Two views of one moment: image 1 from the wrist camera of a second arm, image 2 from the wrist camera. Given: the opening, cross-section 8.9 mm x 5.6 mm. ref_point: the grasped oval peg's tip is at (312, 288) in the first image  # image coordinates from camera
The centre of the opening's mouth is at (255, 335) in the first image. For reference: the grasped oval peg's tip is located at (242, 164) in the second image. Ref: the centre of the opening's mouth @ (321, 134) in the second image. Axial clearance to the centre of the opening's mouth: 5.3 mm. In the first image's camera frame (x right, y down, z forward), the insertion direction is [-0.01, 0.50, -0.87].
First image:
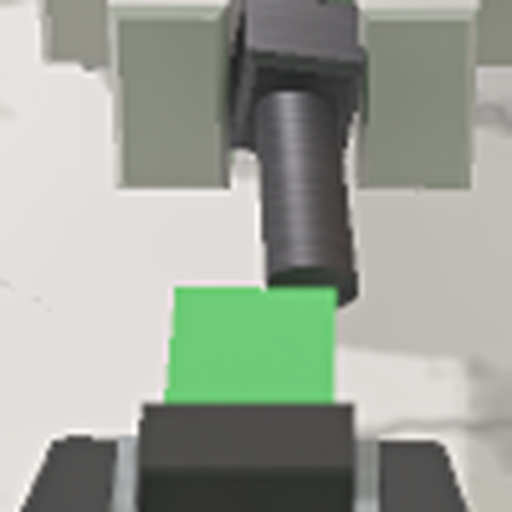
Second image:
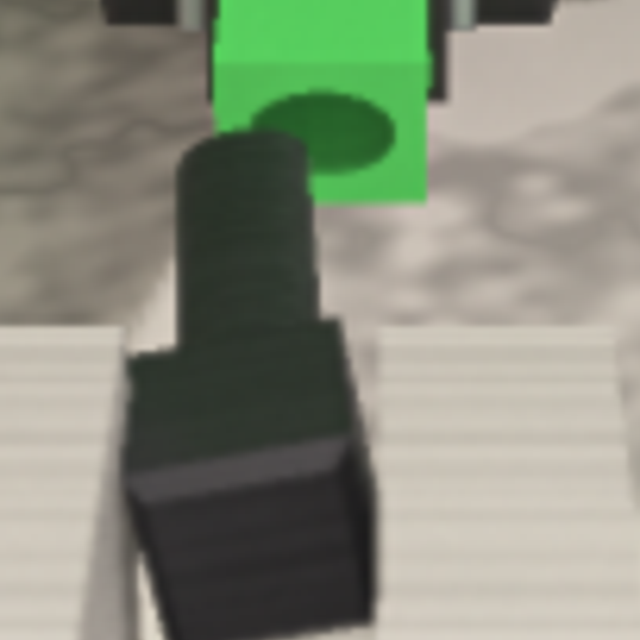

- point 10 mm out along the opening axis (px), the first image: (259, 263)
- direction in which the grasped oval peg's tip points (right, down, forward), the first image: [0.05, 0.50, -0.86]
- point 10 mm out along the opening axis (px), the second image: (318, 215)
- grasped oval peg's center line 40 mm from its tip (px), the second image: (258, 561)
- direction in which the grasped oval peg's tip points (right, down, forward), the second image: [-0.06, -0.56, 0.83]
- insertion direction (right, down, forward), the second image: [0.00, -0.56, 0.83]
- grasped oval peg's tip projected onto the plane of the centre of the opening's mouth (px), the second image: (246, 122)
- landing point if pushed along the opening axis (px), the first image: (311, 327)
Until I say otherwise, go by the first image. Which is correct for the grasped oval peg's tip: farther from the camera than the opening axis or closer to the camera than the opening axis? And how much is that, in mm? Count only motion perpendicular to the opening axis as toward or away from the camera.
closer, 1 mm
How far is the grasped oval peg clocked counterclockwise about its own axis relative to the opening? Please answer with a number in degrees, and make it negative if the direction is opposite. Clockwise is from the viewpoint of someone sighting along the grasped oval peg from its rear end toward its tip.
9.9
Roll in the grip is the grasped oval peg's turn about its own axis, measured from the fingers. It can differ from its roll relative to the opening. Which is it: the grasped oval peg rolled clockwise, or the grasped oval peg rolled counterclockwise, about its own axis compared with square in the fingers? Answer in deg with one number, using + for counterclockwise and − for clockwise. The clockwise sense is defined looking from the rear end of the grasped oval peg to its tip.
9.9
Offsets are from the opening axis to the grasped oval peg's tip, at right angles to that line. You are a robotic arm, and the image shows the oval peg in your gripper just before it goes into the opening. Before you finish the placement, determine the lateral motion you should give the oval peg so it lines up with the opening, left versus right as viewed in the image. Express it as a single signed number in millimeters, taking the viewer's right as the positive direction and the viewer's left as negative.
-4 mm
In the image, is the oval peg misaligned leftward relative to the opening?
No
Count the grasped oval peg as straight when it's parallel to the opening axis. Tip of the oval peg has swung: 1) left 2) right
2
